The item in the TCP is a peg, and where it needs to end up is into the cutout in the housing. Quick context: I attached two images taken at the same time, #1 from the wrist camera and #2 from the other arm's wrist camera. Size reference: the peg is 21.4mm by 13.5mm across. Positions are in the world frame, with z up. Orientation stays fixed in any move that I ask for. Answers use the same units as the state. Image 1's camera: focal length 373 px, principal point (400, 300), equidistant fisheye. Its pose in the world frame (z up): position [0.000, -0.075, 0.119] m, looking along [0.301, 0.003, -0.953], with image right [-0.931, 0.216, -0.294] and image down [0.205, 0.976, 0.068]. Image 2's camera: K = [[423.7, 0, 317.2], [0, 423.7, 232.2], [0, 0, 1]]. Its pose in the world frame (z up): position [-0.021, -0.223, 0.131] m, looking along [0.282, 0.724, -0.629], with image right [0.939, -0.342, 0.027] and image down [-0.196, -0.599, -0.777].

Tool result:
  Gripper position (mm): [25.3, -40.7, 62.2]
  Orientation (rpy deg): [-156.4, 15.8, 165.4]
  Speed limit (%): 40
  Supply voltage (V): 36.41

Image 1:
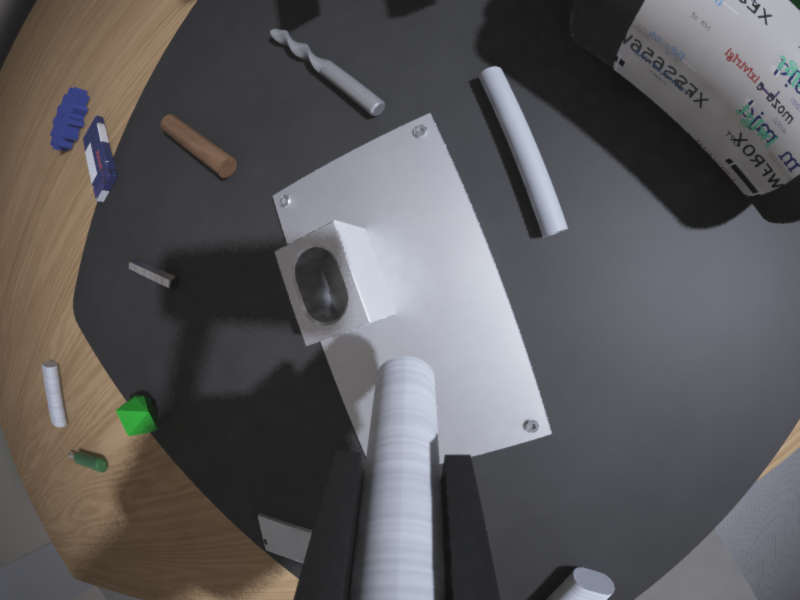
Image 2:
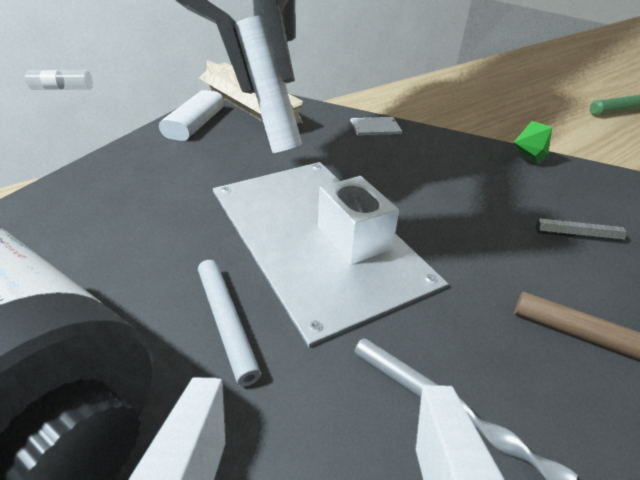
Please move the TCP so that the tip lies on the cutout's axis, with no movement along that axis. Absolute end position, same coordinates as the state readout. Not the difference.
[48.5, -71.5, 62.2]
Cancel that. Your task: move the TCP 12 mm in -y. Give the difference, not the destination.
[0.0, -12.0, 0.0]
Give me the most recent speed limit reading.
40%
